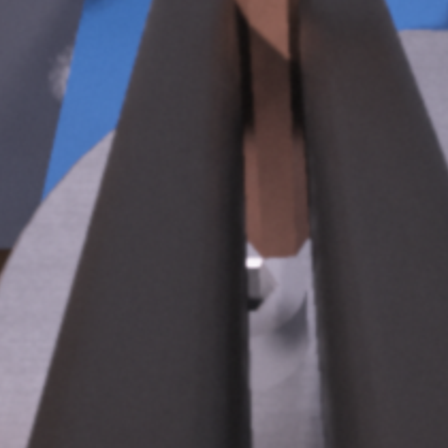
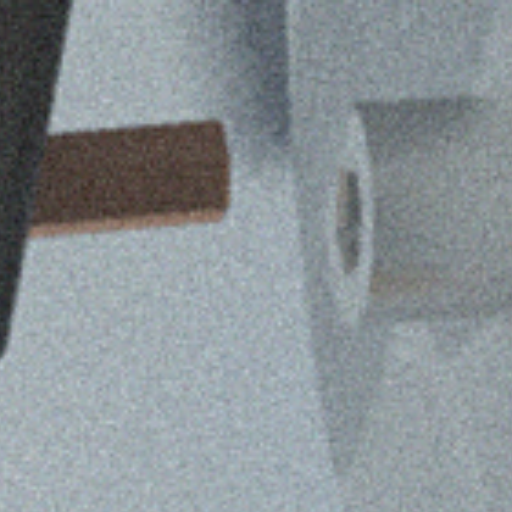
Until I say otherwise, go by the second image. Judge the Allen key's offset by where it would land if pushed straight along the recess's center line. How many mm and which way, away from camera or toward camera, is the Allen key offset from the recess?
2.6 mm away from the camera.

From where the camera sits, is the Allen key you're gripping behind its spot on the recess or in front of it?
Behind

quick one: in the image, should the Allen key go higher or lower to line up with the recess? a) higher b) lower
b

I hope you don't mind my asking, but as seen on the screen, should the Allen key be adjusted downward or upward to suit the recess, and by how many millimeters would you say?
Downward, 3.2 mm

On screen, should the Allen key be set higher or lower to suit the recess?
lower
